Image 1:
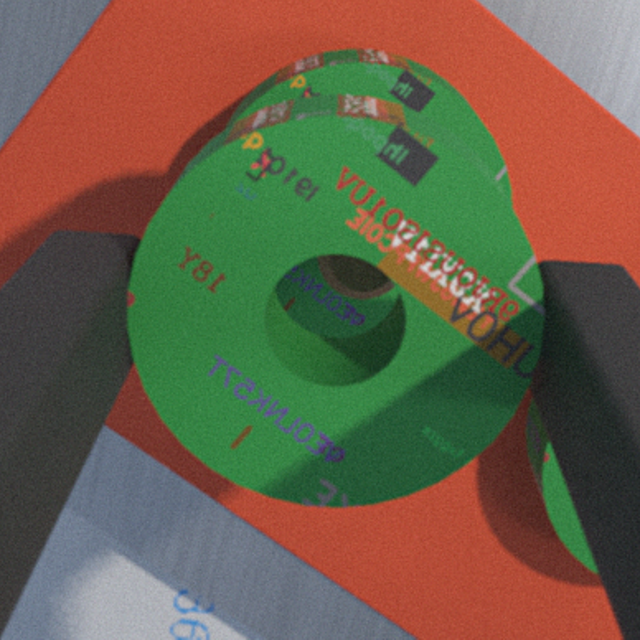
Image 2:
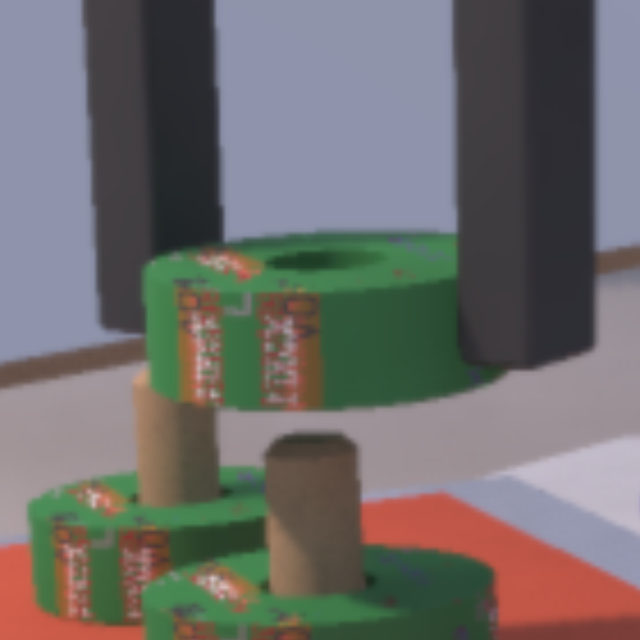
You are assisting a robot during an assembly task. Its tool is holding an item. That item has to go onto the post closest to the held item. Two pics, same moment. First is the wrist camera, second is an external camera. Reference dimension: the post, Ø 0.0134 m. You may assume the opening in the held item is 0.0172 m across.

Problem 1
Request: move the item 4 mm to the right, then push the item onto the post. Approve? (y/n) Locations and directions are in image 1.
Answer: Yes. It's already straight, so go ahead.
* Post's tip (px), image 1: [364, 260]
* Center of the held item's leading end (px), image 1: [337, 278]
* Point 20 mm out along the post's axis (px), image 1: [371, 311]
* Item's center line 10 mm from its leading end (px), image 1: [336, 304]
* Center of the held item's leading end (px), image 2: [328, 374]
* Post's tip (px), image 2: [310, 437]
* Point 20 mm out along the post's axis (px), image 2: [303, 296]
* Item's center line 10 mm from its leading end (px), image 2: [326, 303]
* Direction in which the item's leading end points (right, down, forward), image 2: [0.07, 0.95, 0.32]
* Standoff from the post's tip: 9 mm
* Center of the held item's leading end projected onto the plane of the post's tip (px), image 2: [332, 439]
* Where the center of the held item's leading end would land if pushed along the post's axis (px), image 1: [335, 256]
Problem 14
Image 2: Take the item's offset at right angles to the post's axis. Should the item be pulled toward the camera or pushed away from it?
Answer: pushed
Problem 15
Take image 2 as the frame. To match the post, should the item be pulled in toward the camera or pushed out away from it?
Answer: Pushed out
